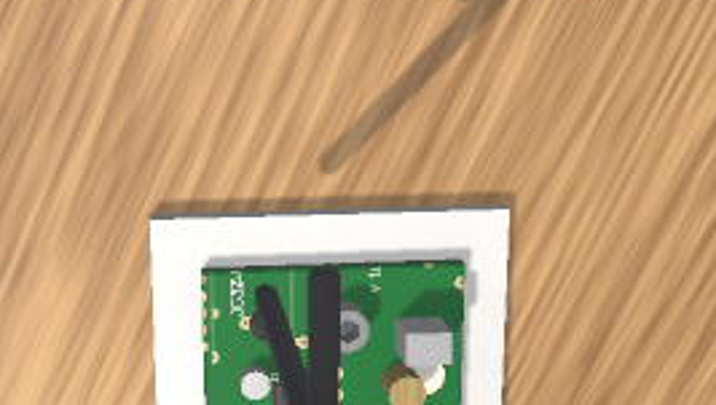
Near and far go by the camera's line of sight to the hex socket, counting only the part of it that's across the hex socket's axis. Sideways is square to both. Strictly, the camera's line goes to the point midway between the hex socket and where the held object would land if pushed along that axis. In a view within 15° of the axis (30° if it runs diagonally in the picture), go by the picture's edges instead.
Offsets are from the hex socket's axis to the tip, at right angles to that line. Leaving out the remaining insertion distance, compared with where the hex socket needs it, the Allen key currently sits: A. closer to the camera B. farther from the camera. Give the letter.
A
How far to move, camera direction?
14.0 mm away from the camera.
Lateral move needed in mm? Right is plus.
8.2 mm
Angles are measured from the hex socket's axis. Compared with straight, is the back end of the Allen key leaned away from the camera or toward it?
Away from the camera
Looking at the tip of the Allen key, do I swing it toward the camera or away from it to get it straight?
Away
